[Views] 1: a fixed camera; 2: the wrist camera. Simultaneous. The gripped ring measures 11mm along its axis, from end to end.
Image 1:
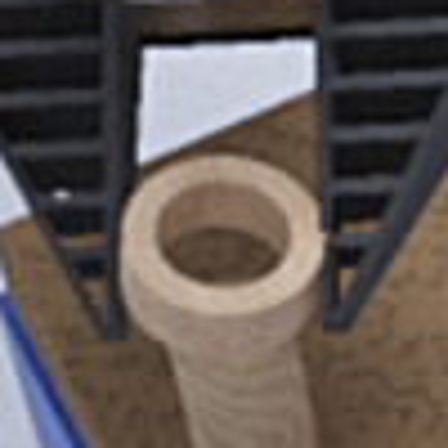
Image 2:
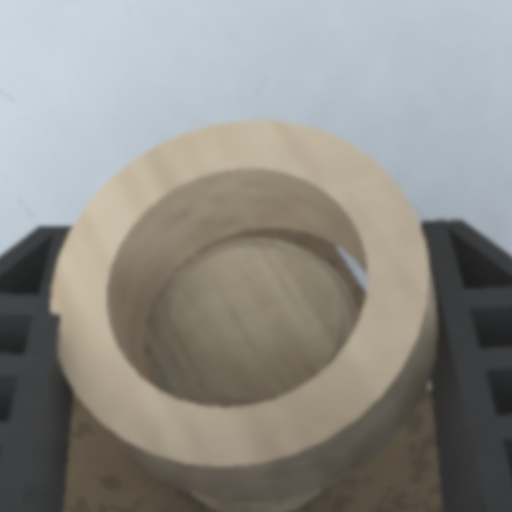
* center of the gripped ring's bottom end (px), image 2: (260, 334)

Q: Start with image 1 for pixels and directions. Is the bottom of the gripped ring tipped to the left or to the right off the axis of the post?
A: left

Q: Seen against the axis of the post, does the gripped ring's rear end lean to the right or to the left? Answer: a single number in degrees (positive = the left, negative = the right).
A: -10.5

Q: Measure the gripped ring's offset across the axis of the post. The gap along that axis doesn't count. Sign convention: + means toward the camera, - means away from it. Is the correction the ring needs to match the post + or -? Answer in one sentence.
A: The correction is +.

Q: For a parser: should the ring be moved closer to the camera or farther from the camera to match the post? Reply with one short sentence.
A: It should be moved closer to the camera.
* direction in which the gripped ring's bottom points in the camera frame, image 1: [-0.06, 0.71, 0.70]
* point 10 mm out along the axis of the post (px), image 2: (254, 275)
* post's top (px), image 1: (227, 318)
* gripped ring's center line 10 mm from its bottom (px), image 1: (223, 239)
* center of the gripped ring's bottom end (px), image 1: (220, 279)
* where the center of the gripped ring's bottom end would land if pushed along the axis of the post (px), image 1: (225, 300)
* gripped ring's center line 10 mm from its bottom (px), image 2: (238, 290)
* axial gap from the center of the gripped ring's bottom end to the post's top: 5 mm
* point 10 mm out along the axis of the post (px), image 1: (218, 279)
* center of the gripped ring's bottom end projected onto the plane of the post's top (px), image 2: (260, 357)
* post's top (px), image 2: (254, 321)
